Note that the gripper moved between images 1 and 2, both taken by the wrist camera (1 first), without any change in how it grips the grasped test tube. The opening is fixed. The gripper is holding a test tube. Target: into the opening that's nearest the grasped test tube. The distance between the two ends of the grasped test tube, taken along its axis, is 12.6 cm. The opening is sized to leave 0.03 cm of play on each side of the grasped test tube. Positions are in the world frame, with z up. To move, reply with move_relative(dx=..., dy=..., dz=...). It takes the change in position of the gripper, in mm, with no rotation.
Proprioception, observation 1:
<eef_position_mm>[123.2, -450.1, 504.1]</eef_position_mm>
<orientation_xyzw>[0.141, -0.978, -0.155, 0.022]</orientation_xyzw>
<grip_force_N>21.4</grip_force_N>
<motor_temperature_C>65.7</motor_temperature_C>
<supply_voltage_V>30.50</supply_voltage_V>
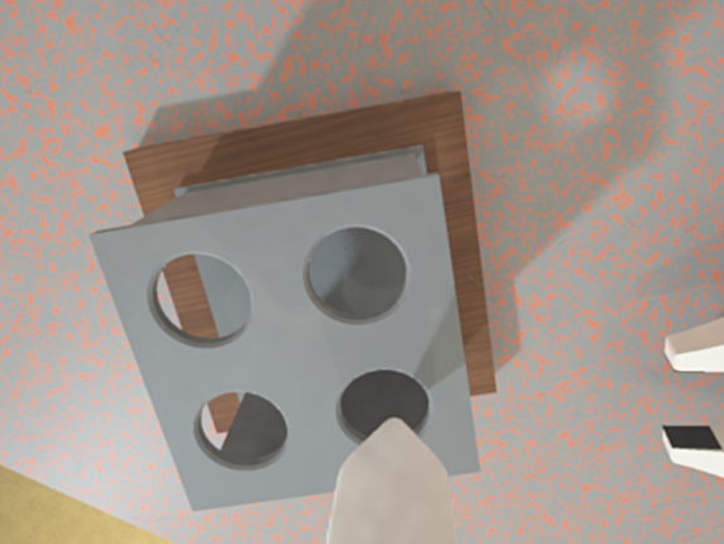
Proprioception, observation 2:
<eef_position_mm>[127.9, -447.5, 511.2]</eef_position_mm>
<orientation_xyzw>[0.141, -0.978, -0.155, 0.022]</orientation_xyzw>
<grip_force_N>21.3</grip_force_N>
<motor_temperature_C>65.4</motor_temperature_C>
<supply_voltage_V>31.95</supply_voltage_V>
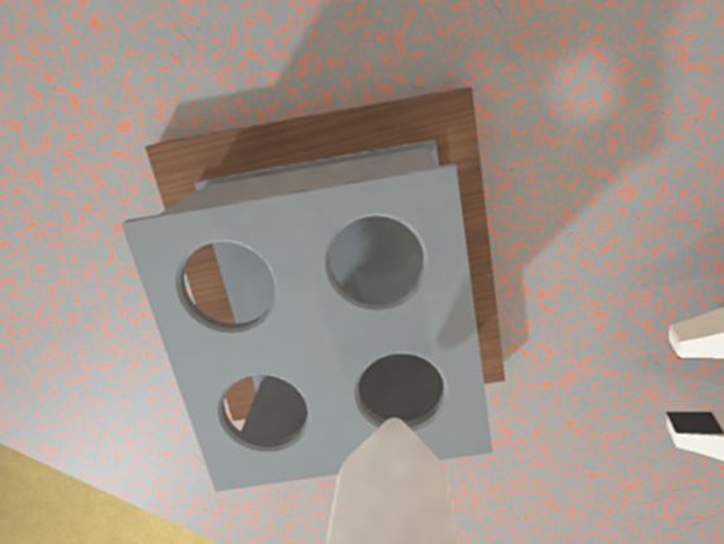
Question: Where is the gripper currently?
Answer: [127.9, -447.5, 511.2]
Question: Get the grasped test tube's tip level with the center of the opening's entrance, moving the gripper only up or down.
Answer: move_relative(dx=0.0, dy=0.0, dz=-15.0)
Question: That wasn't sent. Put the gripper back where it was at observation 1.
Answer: move_relative(dx=-4.7, dy=-2.6, dz=-7.1)
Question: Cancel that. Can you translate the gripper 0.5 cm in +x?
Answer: move_relative(dx=5.0, dy=0.0, dz=0.0)
